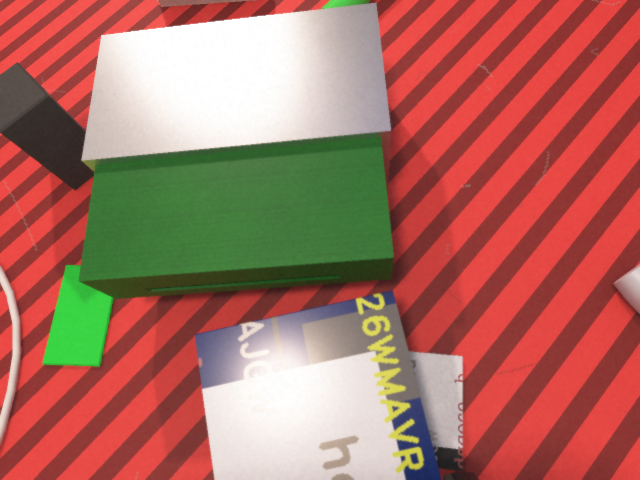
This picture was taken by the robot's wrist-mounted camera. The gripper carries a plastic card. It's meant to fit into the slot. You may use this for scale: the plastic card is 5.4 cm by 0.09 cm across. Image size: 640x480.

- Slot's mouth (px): [242, 283]
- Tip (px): [293, 312]
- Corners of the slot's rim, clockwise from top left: [148, 289], [337, 275], [338, 277], [151, 291]
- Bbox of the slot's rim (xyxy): [148, 275, 338, 291]
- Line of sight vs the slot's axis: 74.2°
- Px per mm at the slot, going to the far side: 1.0
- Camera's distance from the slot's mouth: 14.3 cm
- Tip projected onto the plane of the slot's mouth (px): [292, 273]
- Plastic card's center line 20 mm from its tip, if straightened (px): [295, 391]
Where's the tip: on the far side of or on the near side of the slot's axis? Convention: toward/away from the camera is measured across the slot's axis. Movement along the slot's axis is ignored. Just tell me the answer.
Near side
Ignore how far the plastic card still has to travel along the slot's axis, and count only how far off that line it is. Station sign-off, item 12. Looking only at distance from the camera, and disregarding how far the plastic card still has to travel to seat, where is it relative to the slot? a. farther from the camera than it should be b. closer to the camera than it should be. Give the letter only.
b
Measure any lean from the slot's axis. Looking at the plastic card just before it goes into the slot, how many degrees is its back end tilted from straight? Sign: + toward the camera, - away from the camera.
-4.6°
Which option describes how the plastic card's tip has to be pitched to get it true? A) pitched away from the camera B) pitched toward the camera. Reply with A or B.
A
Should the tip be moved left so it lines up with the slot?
Yes
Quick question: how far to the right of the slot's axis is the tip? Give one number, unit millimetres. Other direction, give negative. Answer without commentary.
14
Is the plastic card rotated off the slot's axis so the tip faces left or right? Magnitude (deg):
10.0° left
